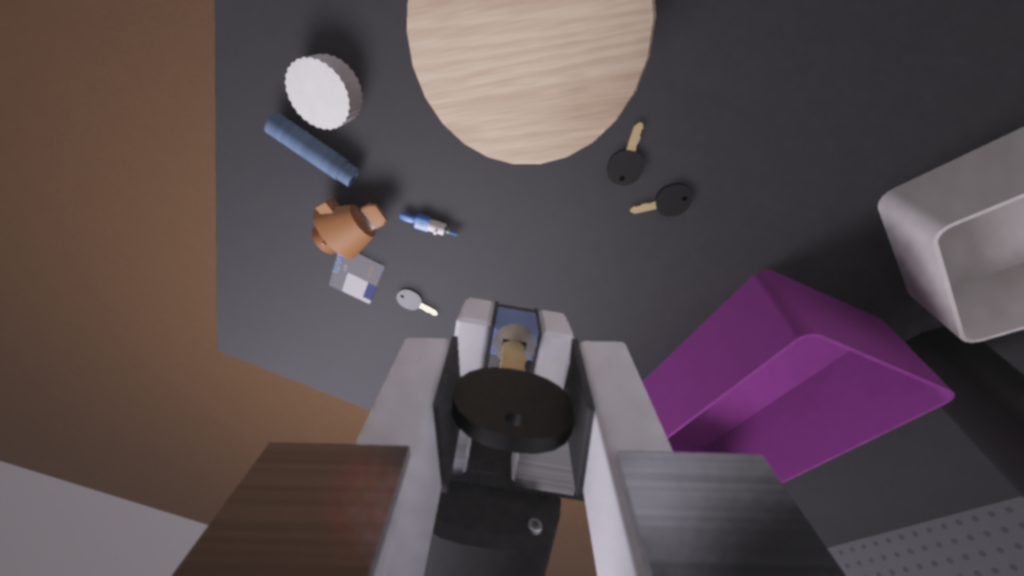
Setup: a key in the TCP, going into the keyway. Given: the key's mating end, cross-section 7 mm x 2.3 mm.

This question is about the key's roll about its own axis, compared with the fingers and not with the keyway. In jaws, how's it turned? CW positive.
+9°
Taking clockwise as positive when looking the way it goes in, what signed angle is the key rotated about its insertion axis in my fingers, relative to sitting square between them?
9°
